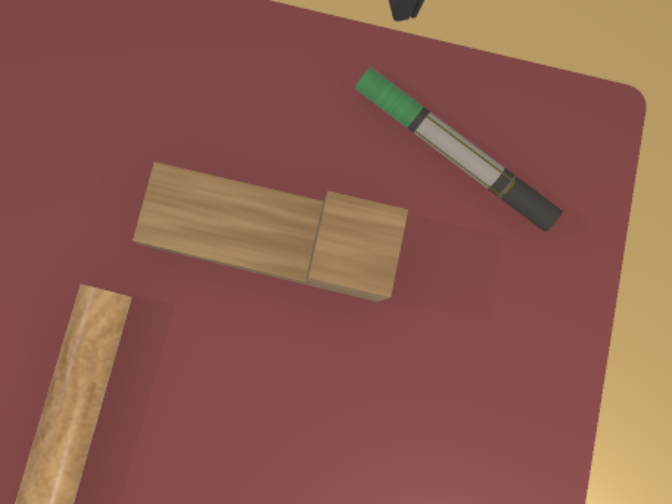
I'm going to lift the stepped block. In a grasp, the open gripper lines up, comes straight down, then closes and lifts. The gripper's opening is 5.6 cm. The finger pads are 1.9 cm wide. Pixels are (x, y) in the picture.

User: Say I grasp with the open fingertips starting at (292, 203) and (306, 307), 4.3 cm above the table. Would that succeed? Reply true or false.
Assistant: false
